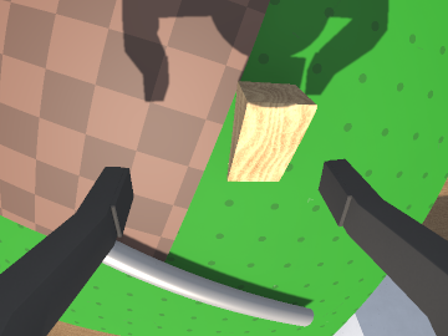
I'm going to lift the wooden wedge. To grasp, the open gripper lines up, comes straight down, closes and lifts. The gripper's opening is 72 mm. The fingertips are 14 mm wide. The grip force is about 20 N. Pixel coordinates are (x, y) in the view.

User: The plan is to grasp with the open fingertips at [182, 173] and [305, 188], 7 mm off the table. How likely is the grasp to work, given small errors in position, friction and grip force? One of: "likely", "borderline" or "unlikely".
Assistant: unlikely
